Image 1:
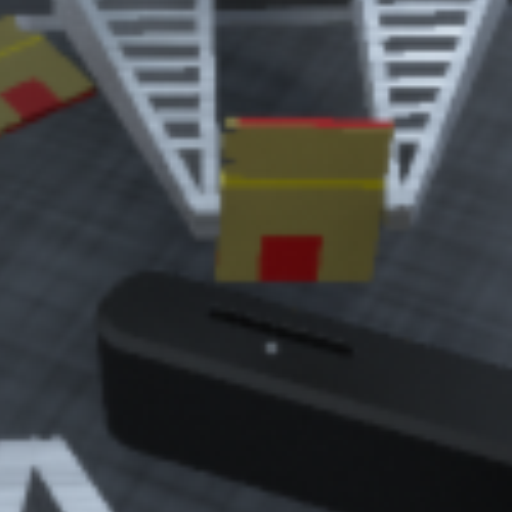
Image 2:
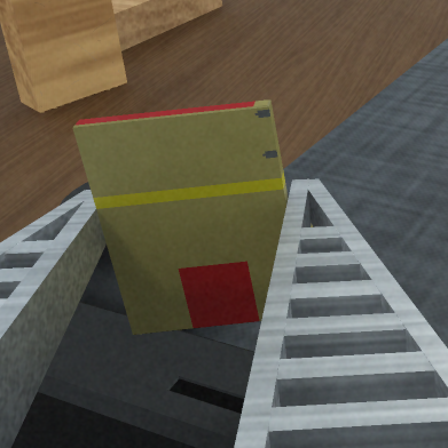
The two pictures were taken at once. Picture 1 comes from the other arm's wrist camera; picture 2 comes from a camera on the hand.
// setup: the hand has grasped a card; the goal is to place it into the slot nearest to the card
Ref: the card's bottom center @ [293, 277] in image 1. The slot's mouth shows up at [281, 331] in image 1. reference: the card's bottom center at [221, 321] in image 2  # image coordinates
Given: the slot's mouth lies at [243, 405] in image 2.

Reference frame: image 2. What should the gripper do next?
Swing the card's top 3° to the right and 3° toward the viewer, pivoting on its bottom. Roll it 24° clockwise, as seen from its top. Move the card 1.2 mm to the right and 2.2 mm toward the viewer. Then slide it straight in.

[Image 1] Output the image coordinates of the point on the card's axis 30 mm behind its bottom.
[309, 133]

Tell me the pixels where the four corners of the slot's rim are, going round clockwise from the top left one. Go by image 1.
[214, 306], [355, 346], [350, 356], [208, 316]

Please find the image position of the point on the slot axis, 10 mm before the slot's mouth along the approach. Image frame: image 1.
[281, 287]

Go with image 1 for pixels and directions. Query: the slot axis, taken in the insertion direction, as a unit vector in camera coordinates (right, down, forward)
[-0.02, 0.73, 0.69]

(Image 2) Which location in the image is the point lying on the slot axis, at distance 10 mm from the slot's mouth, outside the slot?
[234, 352]

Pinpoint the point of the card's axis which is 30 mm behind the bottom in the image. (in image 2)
[176, 127]

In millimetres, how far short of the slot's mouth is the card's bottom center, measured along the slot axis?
14.0 mm

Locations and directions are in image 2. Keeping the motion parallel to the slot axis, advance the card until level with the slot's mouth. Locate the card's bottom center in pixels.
[233, 396]

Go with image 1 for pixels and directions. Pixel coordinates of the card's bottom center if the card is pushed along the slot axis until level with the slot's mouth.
[292, 338]
